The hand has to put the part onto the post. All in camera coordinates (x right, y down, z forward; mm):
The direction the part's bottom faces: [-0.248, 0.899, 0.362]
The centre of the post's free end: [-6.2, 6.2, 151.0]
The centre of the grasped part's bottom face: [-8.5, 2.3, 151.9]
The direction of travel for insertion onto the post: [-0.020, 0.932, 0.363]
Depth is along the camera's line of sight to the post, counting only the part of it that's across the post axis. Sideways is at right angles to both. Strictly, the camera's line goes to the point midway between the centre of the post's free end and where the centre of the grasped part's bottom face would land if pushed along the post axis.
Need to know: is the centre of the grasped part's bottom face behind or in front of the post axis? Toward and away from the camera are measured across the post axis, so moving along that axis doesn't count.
Behind

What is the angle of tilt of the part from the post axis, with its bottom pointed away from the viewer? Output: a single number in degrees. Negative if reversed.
1

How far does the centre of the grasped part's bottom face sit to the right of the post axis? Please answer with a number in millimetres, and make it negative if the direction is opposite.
-2

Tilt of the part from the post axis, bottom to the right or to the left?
Left
